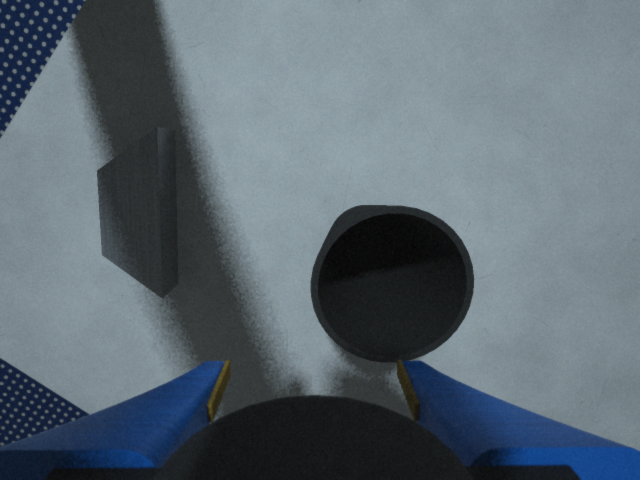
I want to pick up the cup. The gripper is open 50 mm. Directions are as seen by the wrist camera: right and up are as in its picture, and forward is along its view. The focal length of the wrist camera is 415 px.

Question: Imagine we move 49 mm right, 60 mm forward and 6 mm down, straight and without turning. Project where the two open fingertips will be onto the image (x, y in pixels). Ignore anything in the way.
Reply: [370, 340] and [482, 340]

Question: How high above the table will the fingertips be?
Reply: 119 mm

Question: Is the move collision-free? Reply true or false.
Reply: true
